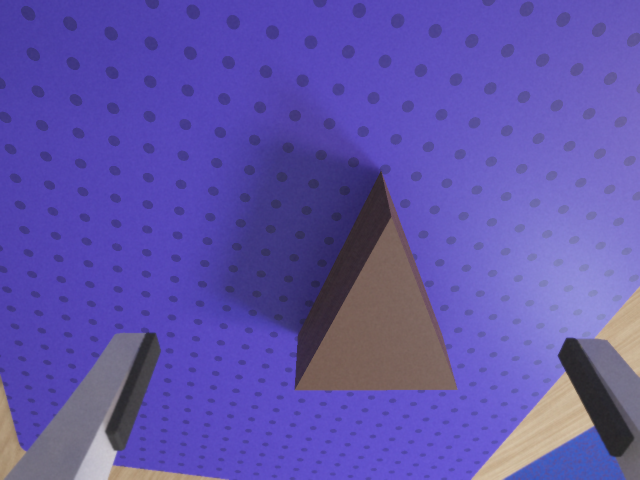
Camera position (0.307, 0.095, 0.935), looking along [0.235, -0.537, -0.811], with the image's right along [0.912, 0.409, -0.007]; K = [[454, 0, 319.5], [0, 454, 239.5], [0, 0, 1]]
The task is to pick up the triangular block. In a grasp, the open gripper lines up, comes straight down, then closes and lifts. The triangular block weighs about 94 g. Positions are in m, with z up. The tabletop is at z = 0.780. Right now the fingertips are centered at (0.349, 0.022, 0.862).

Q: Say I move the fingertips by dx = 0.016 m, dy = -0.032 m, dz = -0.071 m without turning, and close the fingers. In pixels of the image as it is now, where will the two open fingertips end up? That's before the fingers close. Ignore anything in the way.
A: (231, 268) and (465, 271)

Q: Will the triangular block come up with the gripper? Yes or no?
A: Yes

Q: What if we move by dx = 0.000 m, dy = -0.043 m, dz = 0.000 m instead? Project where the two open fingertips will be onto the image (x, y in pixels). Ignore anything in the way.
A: (126, 432) and (458, 436)

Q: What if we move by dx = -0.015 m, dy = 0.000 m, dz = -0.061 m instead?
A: (167, 191) and (449, 195)

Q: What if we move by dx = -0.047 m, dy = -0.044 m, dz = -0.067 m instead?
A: (63, 243) and (311, 246)

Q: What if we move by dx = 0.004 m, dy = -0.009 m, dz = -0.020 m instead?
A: (186, 310) and (519, 314)

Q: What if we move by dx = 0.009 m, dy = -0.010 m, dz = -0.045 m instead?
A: (219, 265) and (505, 268)

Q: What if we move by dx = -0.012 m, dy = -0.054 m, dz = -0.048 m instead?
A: (134, 324) and (385, 328)

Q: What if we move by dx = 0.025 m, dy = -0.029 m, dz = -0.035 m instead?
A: (241, 335) and (517, 338)
